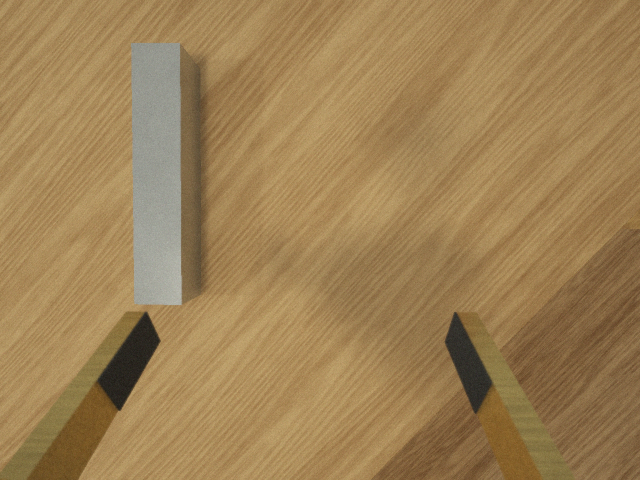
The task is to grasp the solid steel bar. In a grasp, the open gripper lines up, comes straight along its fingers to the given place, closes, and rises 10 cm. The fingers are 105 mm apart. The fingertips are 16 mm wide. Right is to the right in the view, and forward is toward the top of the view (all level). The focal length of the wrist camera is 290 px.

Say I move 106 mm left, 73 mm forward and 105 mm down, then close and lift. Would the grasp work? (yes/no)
yes

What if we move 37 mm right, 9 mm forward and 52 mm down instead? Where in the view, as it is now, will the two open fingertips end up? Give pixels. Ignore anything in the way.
[280, 278] and [478, 278]

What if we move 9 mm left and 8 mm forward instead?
[130, 304] and [425, 304]
